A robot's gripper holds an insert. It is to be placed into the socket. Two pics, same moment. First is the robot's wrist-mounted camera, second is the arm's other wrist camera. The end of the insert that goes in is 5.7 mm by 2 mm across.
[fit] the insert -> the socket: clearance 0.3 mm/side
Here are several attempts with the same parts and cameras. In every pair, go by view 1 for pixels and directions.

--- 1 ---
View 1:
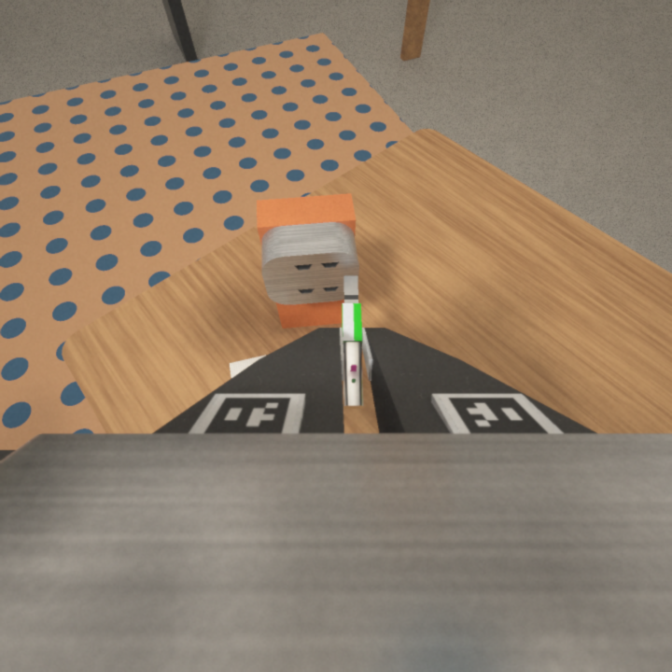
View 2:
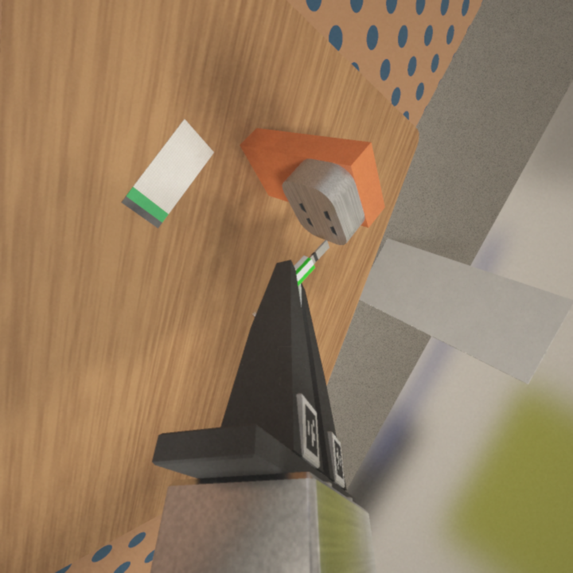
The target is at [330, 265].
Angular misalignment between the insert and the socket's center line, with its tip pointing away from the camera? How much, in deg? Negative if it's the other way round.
0.8
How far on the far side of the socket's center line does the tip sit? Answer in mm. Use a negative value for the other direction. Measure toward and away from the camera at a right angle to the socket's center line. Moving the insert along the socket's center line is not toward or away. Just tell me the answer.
5.3
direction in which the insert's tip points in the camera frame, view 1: [0.00, -0.87, 0.49]

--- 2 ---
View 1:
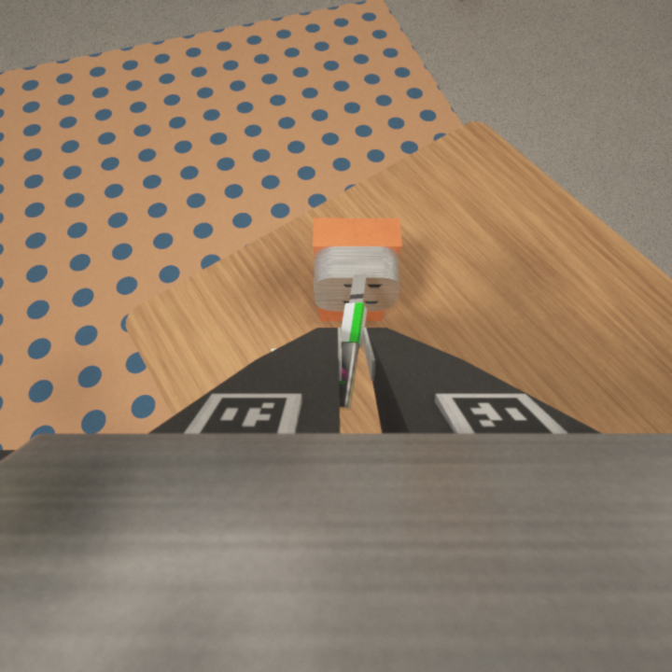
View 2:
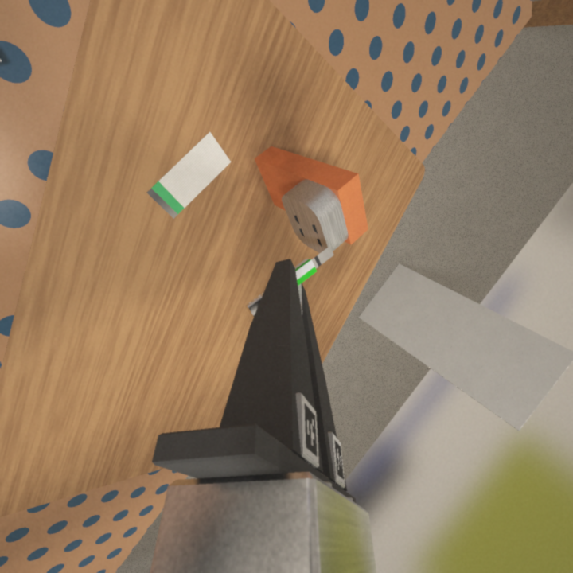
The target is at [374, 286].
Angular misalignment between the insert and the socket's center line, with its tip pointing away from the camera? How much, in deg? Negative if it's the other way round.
3.3
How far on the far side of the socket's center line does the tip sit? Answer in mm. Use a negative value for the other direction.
-18.5
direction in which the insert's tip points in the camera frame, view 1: [0.15, -0.90, 0.41]

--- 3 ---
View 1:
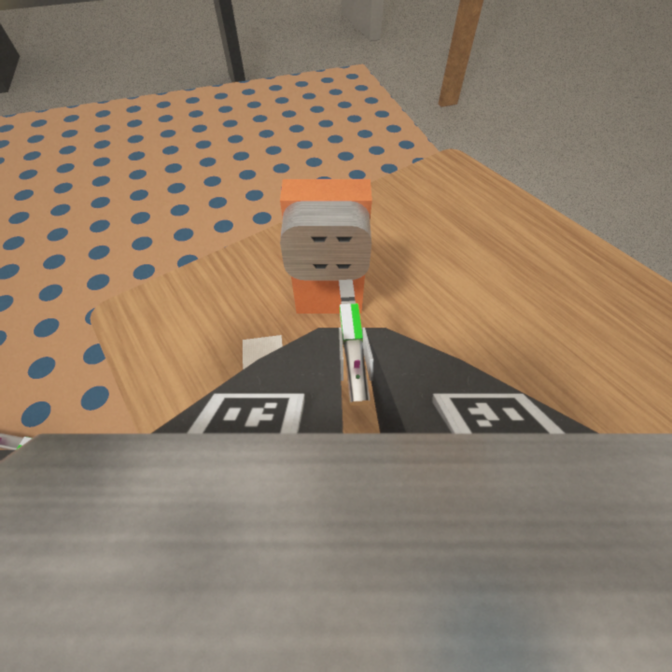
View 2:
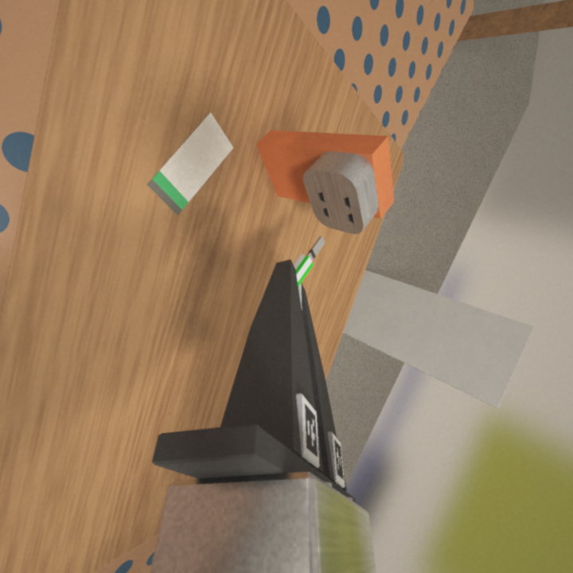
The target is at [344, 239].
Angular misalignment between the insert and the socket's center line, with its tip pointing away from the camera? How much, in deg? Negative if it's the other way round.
1.2
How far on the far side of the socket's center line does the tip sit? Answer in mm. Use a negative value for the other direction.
6.6
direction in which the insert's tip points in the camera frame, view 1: [-0.07, -0.82, 0.57]

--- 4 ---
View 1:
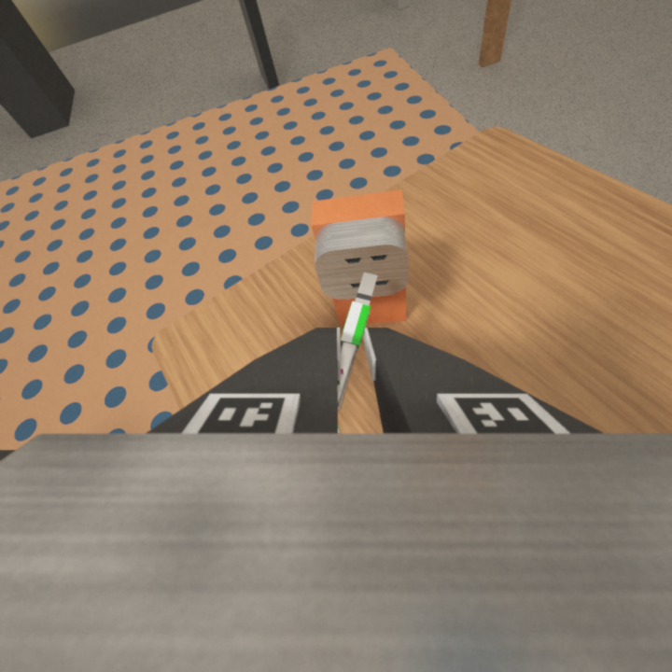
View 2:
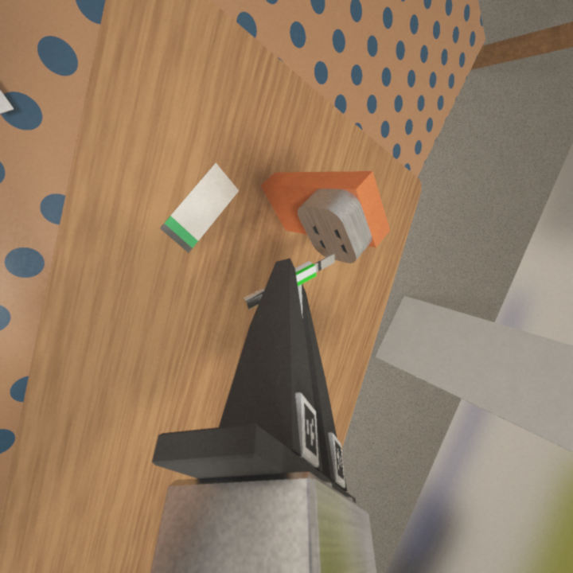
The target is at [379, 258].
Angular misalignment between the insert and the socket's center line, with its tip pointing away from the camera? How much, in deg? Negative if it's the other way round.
-8.6
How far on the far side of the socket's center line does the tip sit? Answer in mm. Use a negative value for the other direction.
-2.1
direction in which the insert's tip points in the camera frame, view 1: [0.28, -0.90, 0.34]

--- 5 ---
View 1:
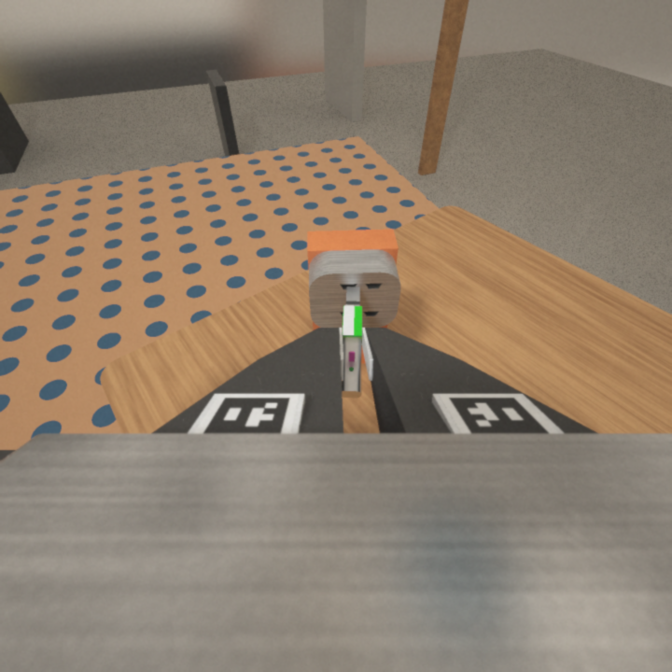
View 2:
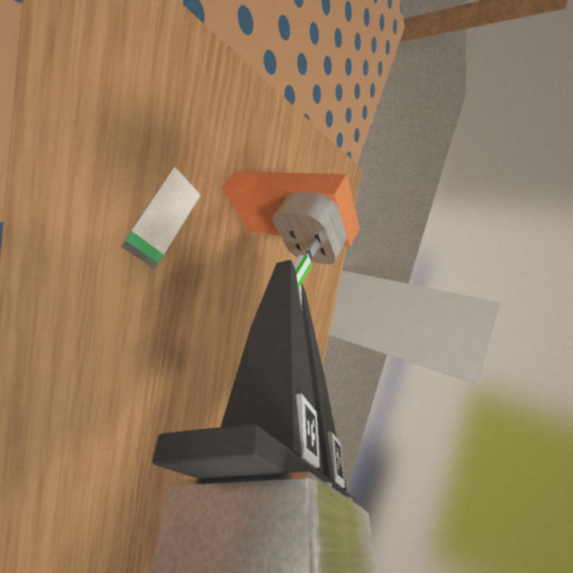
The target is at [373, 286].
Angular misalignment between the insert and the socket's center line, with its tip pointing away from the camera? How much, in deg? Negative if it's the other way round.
3.3
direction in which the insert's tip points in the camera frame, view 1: [0.05, -0.71, 0.70]

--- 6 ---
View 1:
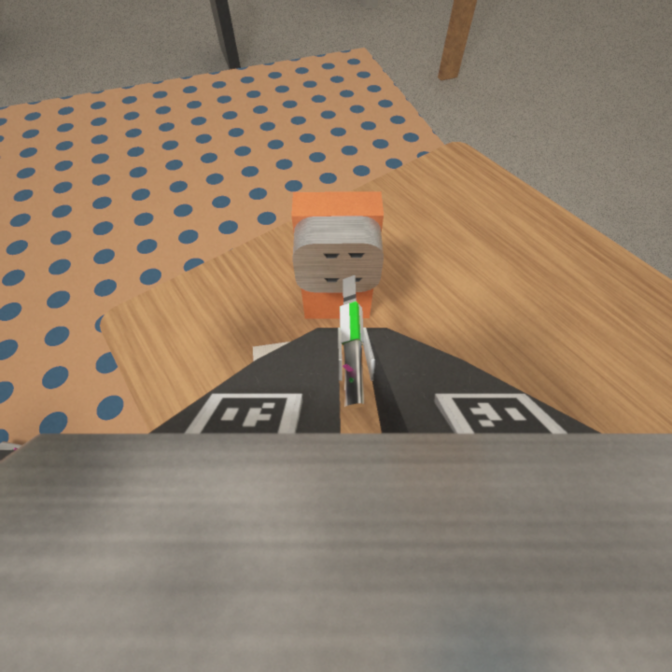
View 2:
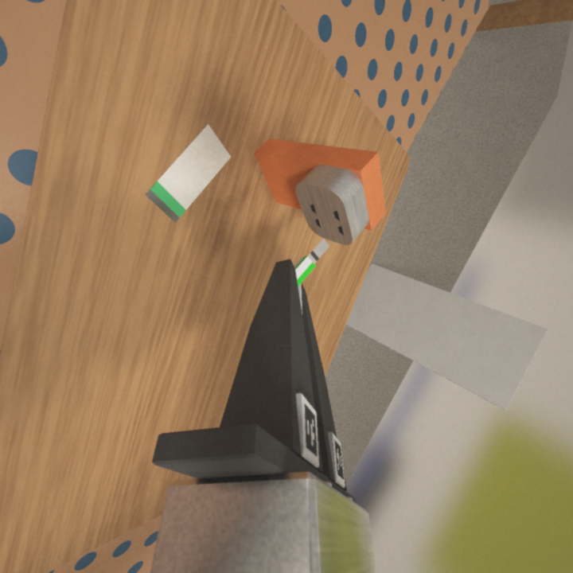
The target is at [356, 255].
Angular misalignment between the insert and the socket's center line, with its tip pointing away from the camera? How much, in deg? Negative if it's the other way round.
0.2
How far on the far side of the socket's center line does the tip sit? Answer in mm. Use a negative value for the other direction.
-0.7
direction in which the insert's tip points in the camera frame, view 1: [-0.01, -0.86, 0.51]
